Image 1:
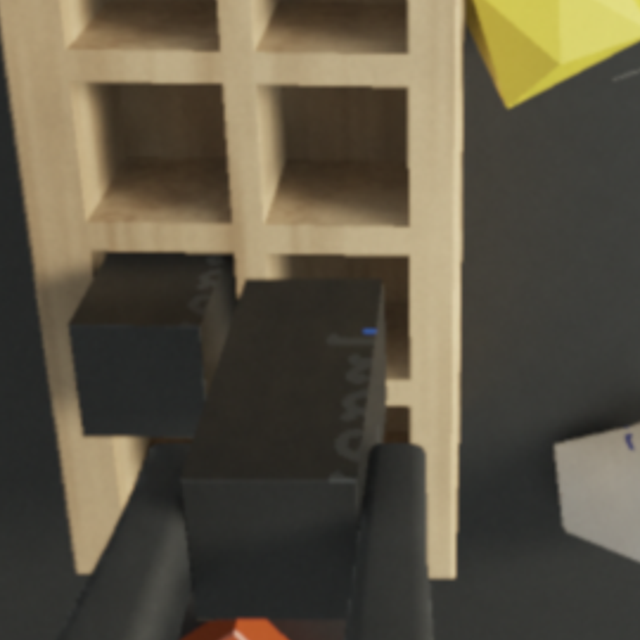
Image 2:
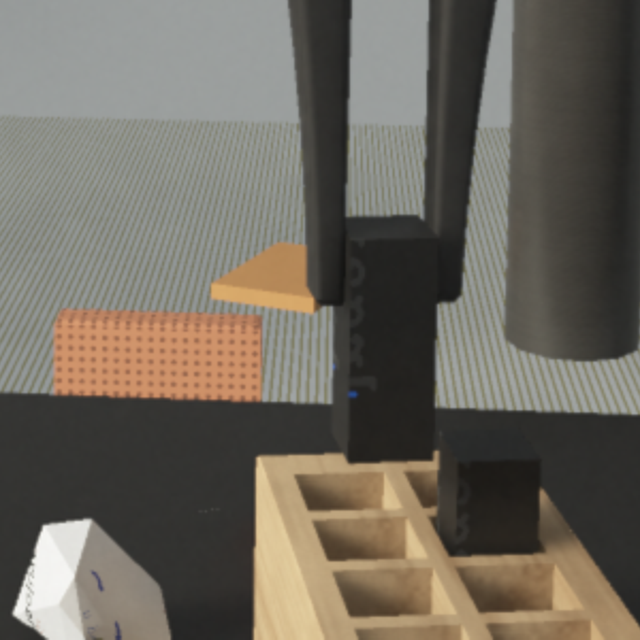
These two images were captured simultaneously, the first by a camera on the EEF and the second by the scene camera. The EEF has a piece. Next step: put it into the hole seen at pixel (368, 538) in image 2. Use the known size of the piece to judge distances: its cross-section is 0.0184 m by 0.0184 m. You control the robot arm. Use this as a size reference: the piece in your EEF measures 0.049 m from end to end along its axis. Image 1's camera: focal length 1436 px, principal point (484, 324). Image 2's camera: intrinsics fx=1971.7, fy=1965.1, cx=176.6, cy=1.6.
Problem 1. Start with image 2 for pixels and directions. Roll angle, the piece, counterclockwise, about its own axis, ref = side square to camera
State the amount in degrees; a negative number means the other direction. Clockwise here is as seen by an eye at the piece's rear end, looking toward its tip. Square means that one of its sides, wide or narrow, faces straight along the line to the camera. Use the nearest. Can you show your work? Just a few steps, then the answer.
Across its tip, its midline runs from (339, 448) to (423, 445)
Square to the camera, that would run from (338, 444) to (424, 448)
So it's rolled about 13° counterclockwise
=> 13
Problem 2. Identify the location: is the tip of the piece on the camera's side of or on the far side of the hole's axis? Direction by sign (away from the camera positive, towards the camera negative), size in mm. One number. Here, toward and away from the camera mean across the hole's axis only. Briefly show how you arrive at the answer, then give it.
Image 2: tip at (381, 446), hole at (368, 538)
Image 1: tip at (318, 338), hole at (339, 318)
Let g be the gap along the axis, d the offset away from image 2's camera, and s the offset to the right in image 2
s ≈ 2.5 mm
In image 2 it looks 19.2 mm out along the axis: 0.92 g + 0.4 d = 19.2
In image 1 it looks 3.3 mm out along the axis: 0.46 g + 0.89 d = 3.3
Solving: g = 24.8 mm, d = -9.1 mm
=> -9.1
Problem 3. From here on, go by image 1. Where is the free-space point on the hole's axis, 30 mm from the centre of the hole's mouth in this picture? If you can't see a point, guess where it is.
(320, 418)
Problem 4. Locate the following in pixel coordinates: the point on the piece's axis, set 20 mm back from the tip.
(302, 413)
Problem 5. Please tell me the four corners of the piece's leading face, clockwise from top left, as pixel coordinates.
(245, 278), (383, 277), (387, 396), (255, 397)
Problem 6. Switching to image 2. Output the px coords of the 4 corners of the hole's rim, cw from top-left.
(311, 519), (406, 516), (428, 558), (327, 561)
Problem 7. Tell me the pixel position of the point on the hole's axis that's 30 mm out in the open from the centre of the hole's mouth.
(371, 409)
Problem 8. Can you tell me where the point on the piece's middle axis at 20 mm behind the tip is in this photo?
(383, 357)
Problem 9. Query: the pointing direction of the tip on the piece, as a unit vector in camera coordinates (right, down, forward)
[0.00, 0.99, 0.15]
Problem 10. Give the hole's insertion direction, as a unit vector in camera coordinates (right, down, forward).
[-0.01, 0.99, 0.15]
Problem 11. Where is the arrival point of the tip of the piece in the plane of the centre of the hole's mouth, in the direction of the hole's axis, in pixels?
(379, 557)
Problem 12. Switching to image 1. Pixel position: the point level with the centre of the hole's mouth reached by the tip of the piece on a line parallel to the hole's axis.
(334, 261)
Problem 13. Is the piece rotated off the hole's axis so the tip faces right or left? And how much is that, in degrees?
0°
